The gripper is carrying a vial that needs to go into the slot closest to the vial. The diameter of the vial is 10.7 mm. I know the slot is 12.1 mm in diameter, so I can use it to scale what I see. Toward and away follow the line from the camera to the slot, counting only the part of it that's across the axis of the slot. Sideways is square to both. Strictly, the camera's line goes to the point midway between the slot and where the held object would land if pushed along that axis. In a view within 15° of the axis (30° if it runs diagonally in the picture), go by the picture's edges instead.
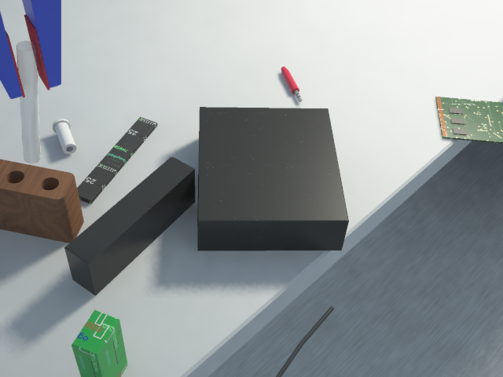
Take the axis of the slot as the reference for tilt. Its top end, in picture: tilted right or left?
right

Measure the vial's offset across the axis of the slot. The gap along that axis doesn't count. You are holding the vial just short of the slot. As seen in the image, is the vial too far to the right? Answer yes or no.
No

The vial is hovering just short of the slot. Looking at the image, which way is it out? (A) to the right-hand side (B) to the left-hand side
B

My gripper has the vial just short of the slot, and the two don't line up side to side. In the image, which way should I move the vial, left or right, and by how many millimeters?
Right, 6.8 mm
